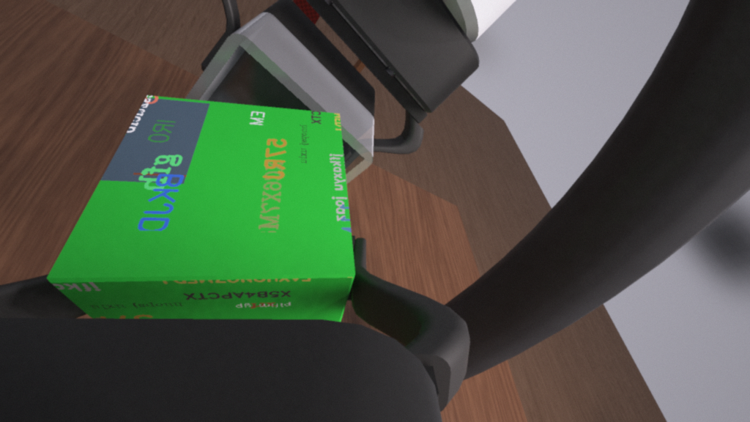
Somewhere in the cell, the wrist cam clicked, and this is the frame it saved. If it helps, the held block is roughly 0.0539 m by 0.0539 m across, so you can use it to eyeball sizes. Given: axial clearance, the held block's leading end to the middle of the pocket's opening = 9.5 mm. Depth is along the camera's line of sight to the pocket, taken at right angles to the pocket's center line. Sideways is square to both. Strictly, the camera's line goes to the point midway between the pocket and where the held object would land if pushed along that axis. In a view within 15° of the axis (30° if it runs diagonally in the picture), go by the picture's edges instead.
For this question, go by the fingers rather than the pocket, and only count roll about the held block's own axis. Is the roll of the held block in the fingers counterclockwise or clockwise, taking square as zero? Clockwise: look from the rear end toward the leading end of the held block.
Clockwise
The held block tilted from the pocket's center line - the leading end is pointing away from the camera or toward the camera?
Toward
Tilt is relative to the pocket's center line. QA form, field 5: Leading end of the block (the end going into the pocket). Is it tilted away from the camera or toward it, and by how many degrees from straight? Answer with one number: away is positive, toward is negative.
-4°
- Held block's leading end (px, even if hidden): [256, 169]
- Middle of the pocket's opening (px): [263, 155]
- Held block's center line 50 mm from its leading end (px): [237, 300]
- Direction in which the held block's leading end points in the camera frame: [-0.12, -0.77, 0.62]
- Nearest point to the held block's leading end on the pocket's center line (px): [256, 169]
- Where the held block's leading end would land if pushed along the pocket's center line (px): [263, 155]
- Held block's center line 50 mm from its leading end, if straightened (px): [198, 283]
